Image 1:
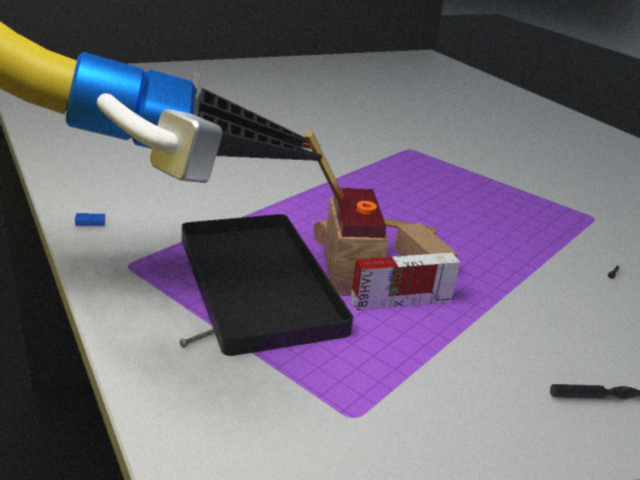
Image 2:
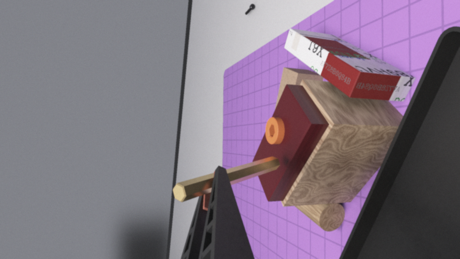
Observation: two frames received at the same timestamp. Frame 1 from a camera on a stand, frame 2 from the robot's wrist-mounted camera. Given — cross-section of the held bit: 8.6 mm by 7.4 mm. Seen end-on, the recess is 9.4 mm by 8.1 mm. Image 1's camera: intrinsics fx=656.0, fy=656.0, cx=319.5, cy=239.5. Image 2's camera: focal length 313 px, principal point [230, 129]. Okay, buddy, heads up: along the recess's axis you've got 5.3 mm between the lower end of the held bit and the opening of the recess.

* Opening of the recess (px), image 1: [367, 205]
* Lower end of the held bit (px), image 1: [340, 196]
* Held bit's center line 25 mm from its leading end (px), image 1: [331, 178]
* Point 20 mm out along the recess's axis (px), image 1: [369, 185]
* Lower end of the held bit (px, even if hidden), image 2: [274, 162]
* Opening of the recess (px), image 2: [271, 130]
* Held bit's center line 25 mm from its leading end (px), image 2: [252, 169]
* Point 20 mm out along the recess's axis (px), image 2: [244, 129]
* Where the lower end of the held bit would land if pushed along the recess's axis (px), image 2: [282, 162]
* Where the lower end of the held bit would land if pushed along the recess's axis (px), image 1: [339, 201]
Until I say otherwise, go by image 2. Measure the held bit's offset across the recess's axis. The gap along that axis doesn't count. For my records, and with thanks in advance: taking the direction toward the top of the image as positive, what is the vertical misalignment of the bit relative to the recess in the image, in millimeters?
-21.3 mm
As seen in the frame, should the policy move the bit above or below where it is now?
Above
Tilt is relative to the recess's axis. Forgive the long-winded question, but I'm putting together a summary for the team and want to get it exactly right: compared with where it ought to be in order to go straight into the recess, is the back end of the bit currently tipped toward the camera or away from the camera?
Toward
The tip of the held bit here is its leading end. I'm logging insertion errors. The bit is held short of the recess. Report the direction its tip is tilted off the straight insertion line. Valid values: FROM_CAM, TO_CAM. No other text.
FROM_CAM
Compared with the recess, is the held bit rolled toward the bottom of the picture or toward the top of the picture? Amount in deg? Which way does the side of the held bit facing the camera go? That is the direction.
Hard to tell from this view: somewhere between 13° up and 22° down. I'd look again from closer, or from another side.
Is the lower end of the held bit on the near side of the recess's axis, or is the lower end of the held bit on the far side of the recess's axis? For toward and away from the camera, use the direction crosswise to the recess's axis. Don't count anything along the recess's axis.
Near side
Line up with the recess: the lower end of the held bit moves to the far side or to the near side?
Far side
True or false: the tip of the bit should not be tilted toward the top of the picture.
True
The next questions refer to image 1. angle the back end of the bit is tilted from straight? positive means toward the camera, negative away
+23°
